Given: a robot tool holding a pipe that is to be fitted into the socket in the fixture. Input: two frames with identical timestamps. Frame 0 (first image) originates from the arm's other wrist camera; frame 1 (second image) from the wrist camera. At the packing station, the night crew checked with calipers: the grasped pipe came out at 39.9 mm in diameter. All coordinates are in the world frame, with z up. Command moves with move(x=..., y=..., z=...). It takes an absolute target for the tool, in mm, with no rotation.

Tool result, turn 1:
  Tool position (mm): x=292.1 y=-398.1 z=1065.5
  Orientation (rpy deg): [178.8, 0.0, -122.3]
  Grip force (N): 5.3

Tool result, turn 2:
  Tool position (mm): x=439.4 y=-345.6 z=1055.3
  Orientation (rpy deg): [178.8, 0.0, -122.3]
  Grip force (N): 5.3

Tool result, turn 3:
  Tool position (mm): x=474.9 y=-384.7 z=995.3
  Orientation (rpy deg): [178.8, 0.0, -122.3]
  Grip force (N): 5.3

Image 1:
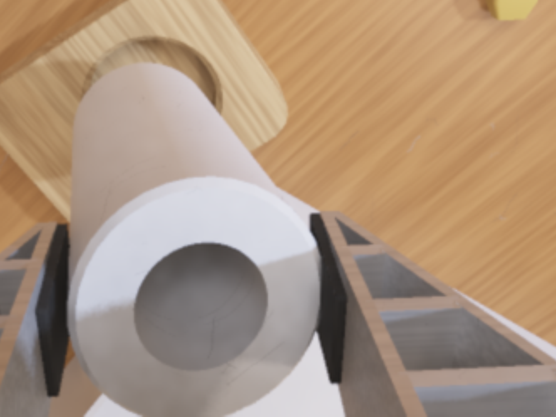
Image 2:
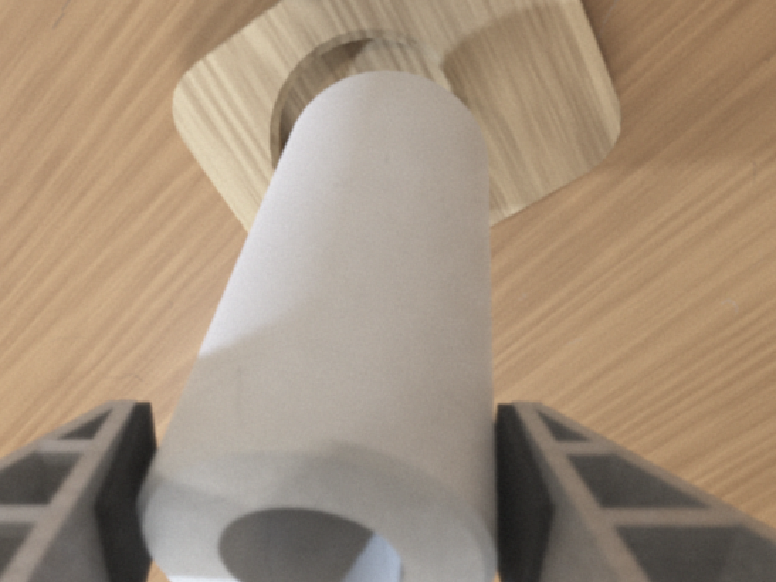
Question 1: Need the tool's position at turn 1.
x=292.1 y=-398.1 z=1065.5

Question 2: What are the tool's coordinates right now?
x=474.9 y=-384.7 z=995.3

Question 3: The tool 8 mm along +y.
move(x=474.9, y=-376.7, z=995.3)

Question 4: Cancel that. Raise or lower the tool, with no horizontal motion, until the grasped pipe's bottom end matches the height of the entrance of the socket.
move(x=474.9, y=-384.7, z=974.4)
